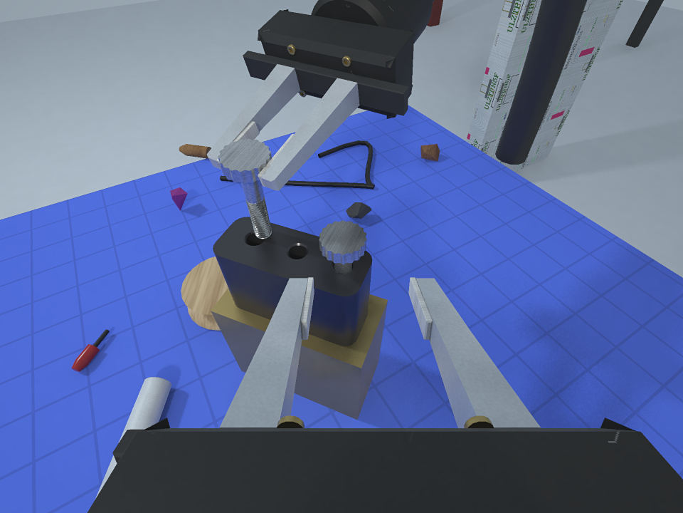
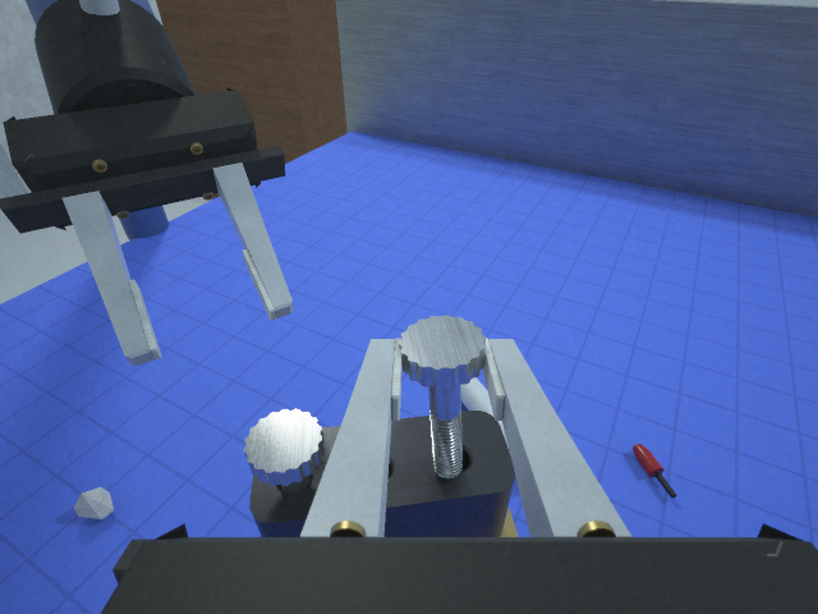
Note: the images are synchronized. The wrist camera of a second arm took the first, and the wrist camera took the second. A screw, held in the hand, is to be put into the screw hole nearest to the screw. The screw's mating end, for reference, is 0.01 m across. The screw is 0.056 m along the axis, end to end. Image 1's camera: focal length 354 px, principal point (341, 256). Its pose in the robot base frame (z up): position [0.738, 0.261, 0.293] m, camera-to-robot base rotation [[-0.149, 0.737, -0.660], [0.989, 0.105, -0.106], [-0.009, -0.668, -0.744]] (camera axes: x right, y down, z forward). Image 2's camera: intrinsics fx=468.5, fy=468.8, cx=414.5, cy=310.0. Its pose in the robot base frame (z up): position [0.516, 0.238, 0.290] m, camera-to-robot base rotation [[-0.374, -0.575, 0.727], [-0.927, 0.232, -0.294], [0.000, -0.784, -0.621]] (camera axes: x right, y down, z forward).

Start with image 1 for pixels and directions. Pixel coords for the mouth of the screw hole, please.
(255, 238)
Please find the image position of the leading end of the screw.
(263, 233)
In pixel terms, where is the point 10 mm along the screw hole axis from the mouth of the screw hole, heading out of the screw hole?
(251, 225)
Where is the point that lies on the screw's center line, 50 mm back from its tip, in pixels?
(247, 164)
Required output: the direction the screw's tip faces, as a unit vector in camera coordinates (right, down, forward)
[-0.02, 0.60, 0.80]
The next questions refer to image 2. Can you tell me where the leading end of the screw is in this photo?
(448, 467)
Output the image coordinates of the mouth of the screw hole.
(454, 457)
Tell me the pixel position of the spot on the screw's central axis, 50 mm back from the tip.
(442, 355)
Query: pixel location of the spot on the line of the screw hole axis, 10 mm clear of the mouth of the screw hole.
(456, 440)
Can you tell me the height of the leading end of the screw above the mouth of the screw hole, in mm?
1.5 mm
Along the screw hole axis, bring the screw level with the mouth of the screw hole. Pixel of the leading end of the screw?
(448, 469)
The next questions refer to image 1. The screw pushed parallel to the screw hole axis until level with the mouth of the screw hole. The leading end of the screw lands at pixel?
(263, 234)
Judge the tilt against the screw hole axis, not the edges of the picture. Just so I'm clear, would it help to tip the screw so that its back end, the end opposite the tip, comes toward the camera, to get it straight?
No
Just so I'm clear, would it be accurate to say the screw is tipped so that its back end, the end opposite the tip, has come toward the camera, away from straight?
Yes
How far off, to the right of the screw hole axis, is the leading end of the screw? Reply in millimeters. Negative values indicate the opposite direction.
5.4
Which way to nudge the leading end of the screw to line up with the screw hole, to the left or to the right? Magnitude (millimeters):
left, 5.4 mm
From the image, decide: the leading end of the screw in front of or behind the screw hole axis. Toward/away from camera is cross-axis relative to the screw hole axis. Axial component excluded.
behind
